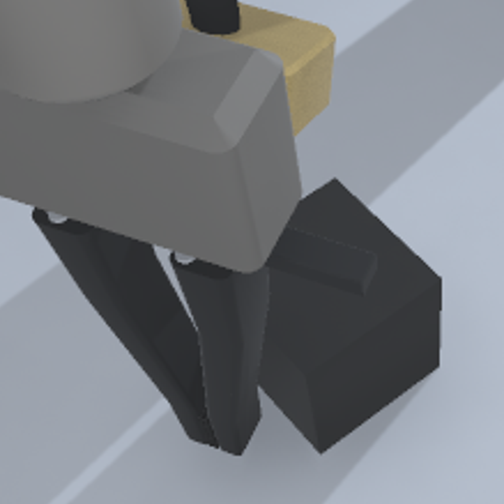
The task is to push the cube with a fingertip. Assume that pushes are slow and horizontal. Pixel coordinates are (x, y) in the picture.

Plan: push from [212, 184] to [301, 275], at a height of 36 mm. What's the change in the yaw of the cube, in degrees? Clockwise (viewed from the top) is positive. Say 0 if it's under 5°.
0
